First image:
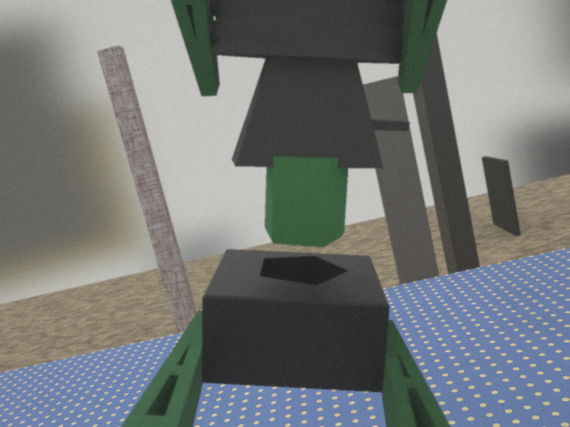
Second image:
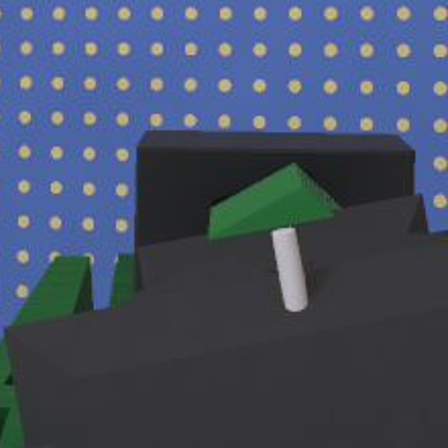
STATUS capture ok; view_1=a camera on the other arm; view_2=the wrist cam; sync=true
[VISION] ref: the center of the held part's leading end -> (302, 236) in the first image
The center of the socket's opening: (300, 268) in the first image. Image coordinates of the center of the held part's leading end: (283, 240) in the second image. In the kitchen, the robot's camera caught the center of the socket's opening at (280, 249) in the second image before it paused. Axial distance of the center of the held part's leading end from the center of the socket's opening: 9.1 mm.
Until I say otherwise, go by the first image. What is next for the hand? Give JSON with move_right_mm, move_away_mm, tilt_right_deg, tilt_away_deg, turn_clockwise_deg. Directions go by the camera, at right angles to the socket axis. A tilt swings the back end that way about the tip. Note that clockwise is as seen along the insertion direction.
{"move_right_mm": -0.1, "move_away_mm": -3.5, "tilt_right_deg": 0, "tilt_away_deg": 0, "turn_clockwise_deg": 12}
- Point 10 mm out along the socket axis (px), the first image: (302, 236)
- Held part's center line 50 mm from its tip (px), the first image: (310, 66)
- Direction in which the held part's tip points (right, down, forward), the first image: [-0.04, 0.97, 0.22]
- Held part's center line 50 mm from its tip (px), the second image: (299, 323)
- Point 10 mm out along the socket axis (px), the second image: (282, 262)
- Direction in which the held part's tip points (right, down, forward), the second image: [-0.04, -0.01, 1.00]
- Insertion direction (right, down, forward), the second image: [-0.04, -0.01, 1.00]
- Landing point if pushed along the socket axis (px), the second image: (281, 229)
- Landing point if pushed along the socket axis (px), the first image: (301, 265)
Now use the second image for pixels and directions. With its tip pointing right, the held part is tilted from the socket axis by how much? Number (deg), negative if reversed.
0
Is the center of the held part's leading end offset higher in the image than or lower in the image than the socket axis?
Higher
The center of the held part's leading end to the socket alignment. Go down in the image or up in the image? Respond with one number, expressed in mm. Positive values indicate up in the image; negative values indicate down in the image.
-3.5
